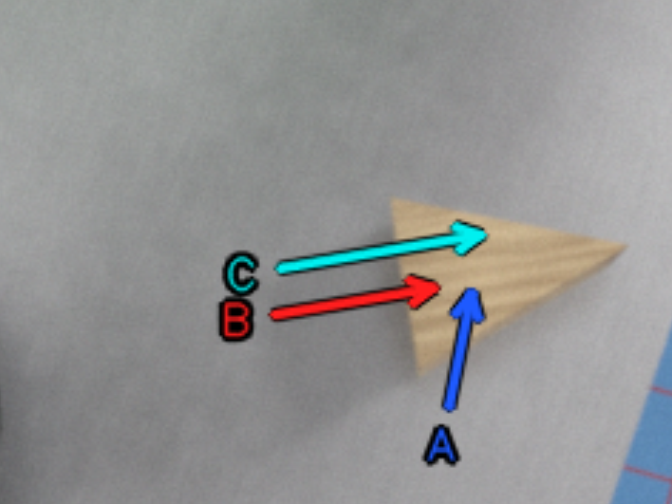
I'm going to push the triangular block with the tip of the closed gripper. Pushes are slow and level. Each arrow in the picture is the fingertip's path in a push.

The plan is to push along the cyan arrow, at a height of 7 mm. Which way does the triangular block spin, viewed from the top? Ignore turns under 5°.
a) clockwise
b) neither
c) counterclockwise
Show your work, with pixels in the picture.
The push goes from (280, 268) to (480, 235).
In the picture, it goes mostly right.
The center of mass is at (476, 279). Projected to the push's height, it's at (474, 285).
The push's line passes above the center of mass.
Pushing right, above the center of mass, turns it clockwise.
Answer: a
